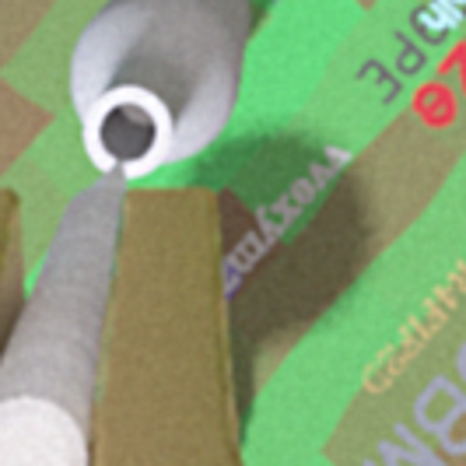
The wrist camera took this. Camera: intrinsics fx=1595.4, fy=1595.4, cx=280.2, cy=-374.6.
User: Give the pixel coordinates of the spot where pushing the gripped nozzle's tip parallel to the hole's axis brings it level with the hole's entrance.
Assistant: (131, 139)
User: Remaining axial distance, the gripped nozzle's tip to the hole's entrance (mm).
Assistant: Can't tell exactly when looking along the axis: probably 9 to 29 mm. A look from the side would help.
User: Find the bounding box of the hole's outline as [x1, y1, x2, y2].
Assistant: [98, 101, 157, 162]
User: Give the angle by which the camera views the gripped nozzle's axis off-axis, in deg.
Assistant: 12 degrees
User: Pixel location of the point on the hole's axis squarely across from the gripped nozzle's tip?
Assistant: (115, 157)
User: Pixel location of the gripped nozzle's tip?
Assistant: (119, 166)
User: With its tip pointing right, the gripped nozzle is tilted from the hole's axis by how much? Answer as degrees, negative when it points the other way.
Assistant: -2
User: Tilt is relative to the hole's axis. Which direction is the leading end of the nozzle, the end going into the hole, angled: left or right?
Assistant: left
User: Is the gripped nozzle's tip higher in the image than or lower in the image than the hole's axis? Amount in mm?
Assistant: lower, 1 mm
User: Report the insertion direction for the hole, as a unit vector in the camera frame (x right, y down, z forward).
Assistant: [0.00, 0.12, 0.99]
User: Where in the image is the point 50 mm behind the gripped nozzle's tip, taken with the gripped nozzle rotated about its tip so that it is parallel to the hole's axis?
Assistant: (52, 309)
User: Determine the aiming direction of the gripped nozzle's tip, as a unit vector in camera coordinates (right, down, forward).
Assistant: [-0.03, 0.12, 0.99]
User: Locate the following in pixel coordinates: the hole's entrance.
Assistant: (127, 132)
